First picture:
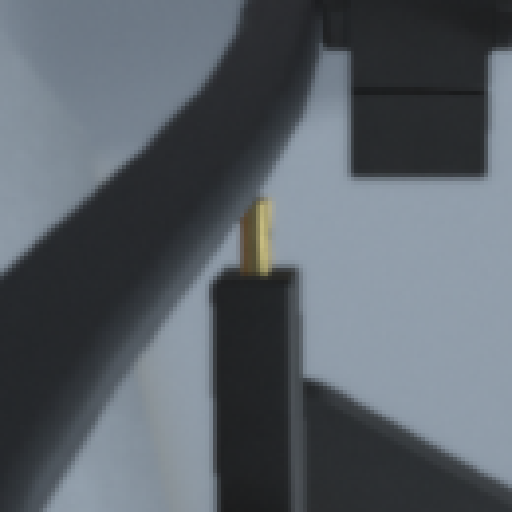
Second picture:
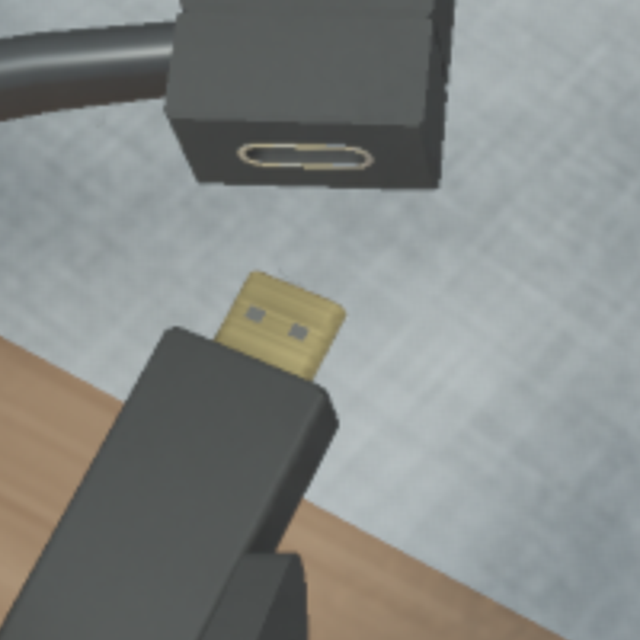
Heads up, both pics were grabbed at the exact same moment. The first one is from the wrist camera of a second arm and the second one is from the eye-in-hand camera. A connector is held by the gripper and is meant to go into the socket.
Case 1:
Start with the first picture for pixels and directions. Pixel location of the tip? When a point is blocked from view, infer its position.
(256, 197)

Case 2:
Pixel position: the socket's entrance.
(415, 143)

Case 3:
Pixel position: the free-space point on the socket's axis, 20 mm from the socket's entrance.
(413, 330)

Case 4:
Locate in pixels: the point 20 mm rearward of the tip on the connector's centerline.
(259, 407)

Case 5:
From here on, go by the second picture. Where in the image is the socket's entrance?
(305, 155)

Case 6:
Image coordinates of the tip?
(299, 291)

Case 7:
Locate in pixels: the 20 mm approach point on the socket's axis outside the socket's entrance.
(275, 427)

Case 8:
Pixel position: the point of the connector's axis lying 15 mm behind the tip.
(206, 467)

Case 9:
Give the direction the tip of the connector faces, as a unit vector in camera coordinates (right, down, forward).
[0.39, -0.83, 0.41]

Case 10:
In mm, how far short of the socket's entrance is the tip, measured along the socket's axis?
4.7 mm

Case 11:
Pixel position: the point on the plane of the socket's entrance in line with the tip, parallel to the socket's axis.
(306, 234)

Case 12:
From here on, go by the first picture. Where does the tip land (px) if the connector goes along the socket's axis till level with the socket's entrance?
(254, 151)

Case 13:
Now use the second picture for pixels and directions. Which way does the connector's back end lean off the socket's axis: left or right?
Left

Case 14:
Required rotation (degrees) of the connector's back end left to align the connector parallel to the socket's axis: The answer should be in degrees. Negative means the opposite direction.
-21

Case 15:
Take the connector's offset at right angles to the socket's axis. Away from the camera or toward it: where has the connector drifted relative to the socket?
Away from it

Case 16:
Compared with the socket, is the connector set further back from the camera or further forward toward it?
Further back
